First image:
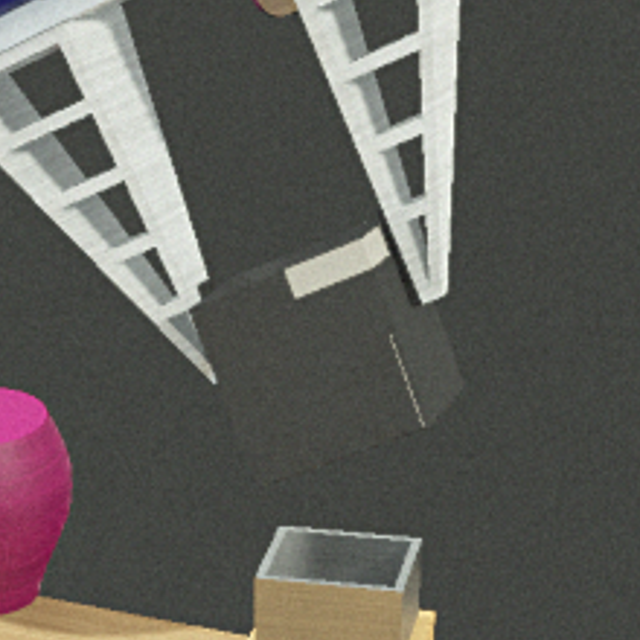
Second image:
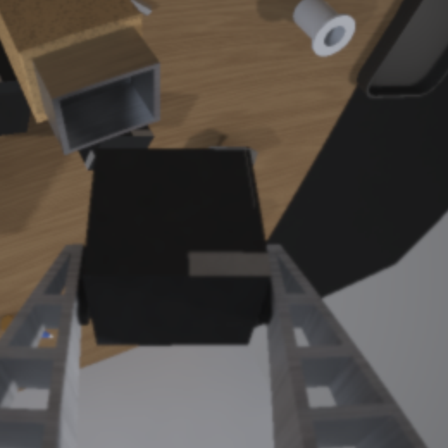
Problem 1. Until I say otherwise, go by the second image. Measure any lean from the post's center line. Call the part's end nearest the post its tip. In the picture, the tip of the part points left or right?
right
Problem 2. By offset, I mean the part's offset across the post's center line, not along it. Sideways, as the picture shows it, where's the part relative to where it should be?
Too far right
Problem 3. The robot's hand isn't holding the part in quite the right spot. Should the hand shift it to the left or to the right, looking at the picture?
It should shift it to the left.
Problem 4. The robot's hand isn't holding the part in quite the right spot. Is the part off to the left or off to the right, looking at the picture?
It's off to the right.
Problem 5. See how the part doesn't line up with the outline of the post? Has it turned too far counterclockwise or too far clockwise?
clockwise
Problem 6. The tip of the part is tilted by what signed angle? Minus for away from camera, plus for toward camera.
-17°
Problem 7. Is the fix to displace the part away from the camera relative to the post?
No
